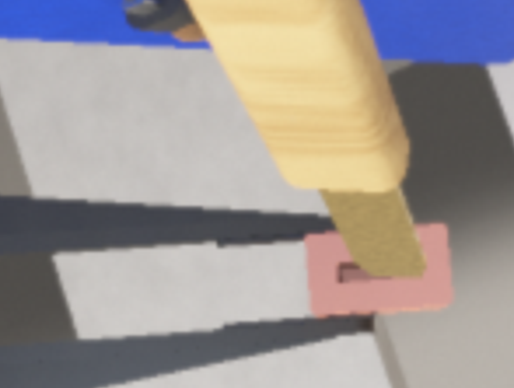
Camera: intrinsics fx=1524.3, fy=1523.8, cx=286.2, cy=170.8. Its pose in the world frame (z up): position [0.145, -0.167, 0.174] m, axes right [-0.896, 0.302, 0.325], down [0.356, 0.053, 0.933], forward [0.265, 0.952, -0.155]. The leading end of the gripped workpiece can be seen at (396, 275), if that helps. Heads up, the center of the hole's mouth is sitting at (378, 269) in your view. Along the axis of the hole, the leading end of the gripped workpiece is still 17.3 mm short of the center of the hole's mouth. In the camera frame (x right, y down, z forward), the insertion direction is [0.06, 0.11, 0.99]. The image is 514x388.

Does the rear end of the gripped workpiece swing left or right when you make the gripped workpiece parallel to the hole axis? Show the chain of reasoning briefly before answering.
Tip at (396, 275)
50 mm back along its center line: (350, 169)
If it were straight, that would be at (399, 262)
The difference has a component of 48.8 px left
At about 6.34 px/mm, that's 48.8 / 6.34 = 7.7 mm
Its rear end leans asin(7.7 / 50) = 9° that way, so its tip points right
Final answer: Right

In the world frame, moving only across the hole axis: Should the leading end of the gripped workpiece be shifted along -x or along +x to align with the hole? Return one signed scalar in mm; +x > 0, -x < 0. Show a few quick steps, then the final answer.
Move right ≈ -3.6 mm, along [-0.91, 0.24, 0.33]
Move down in the image ≈ -2.0 mm, along [0.32, -0.05, 0.94]
x: -3.6 × -0.91 + -2.0 × 0.32 = 2.6 mm
Final answer: 2.6

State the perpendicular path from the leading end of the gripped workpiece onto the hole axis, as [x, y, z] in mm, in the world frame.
[2.6, -0.8, -3.1]

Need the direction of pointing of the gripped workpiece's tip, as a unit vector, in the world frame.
[0.19, 0.93, 0.31]

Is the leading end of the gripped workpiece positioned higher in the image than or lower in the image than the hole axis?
Lower

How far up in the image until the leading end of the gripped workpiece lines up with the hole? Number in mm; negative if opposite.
2.0

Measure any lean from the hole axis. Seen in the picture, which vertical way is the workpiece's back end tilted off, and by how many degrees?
Up, 17°

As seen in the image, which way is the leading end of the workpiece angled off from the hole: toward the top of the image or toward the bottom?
bottom

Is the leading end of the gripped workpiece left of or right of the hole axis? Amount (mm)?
Right, 3.6 mm

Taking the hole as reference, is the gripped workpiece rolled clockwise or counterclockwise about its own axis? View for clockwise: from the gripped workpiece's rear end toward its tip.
Clockwise

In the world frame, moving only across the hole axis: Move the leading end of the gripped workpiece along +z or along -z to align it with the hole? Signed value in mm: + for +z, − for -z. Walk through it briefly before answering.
Move right ≈ -3.6 mm, along [-0.91, 0.24, 0.33]
Move down in the image ≈ -2.0 mm, along [0.32, -0.05, 0.94]
z: -3.6 × 0.33 + -2.0 × 0.94 = -3.1 mm
Final answer: -3.1

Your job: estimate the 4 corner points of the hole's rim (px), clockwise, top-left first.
(336, 262), (418, 255), (420, 276), (338, 283)

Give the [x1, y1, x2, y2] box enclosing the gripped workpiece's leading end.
[372, 272, 421, 278]

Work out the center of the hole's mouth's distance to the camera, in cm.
30.7 cm

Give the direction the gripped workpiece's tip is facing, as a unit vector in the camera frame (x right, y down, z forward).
[0.21, 0.40, 0.89]

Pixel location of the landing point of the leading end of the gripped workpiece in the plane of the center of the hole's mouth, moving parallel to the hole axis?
(396, 279)

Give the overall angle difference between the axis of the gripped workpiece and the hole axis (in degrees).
20 degrees
